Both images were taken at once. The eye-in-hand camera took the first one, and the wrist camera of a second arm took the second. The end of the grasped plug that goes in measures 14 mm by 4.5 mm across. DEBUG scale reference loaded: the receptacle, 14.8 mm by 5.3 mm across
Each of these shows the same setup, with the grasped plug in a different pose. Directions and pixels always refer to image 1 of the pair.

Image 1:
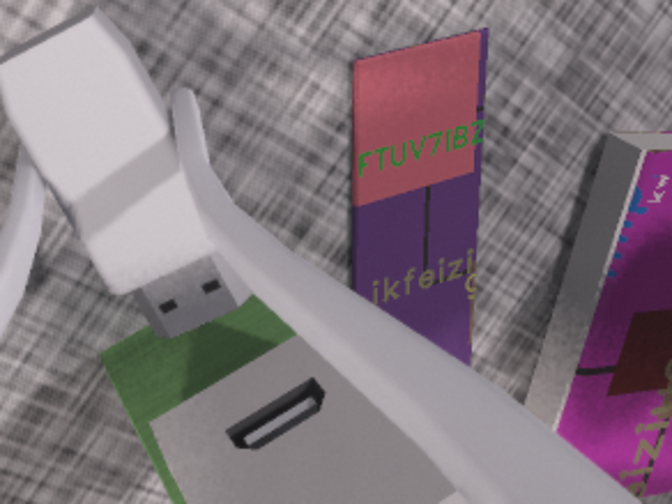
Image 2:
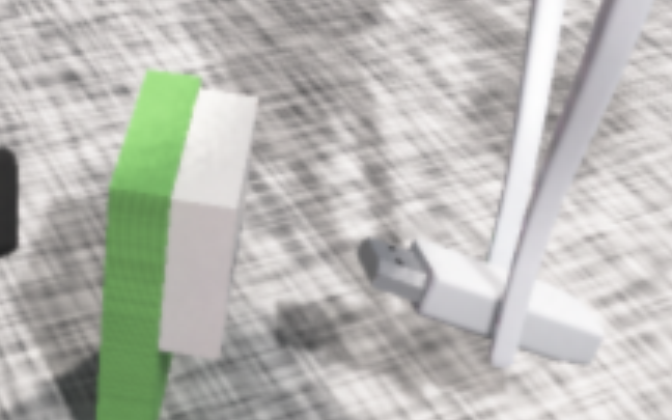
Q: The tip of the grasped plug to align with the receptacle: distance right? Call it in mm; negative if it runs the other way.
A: 4.6

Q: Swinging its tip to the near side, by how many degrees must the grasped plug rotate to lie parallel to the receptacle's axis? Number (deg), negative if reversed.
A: -16

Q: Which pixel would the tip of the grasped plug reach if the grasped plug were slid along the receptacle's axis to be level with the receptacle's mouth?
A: (249, 431)

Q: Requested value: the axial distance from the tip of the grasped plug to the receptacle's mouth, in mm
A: 22.4

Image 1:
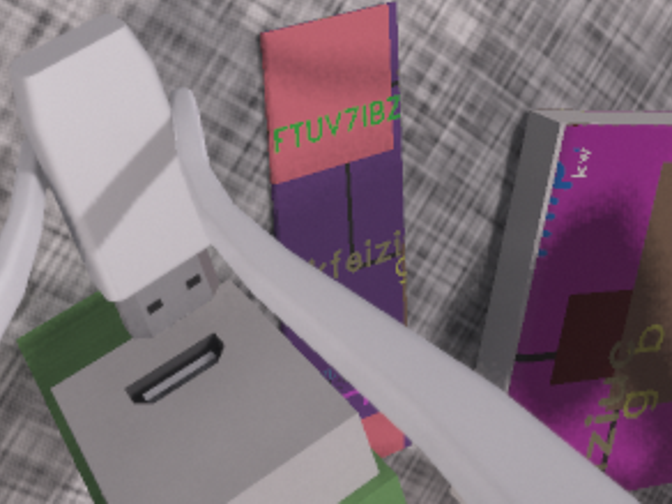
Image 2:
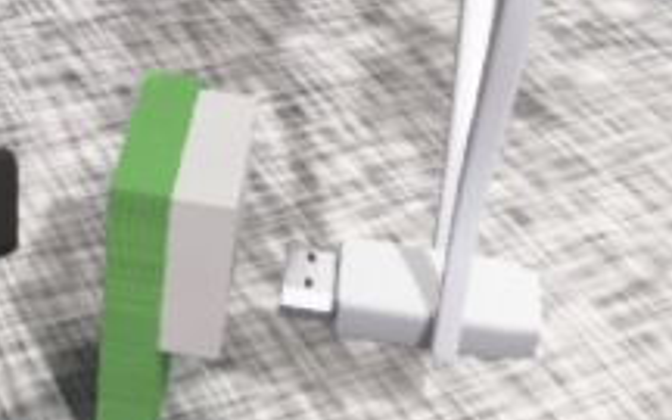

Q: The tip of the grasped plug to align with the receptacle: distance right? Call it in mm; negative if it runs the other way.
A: -3.0

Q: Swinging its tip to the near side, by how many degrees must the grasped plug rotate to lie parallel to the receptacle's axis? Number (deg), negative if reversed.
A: 0

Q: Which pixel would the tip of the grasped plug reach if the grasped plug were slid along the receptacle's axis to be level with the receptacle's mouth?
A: (196, 357)

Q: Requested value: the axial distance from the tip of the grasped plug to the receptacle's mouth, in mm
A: 8.5

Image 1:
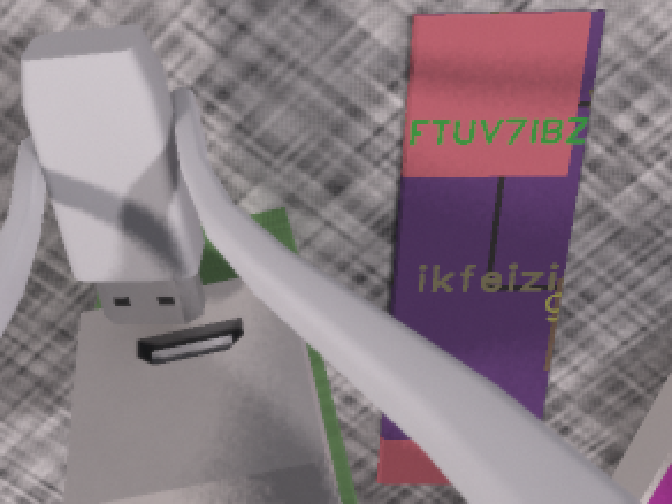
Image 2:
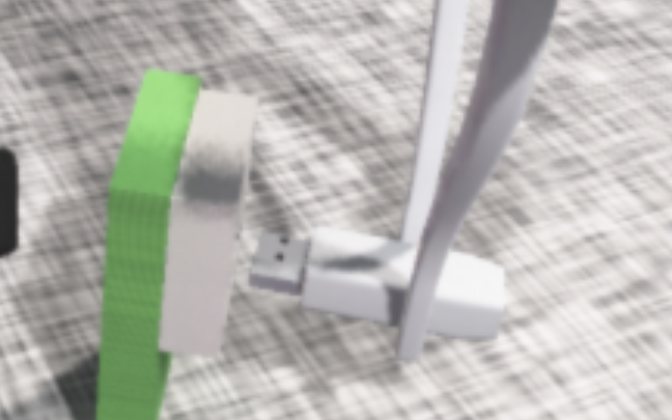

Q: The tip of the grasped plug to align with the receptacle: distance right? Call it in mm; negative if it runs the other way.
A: 3.3

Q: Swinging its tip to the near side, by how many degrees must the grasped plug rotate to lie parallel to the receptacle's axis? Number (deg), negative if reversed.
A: 1

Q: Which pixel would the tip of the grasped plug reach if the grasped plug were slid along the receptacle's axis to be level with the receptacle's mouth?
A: (160, 333)

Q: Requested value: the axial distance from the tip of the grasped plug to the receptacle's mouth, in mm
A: 3.4
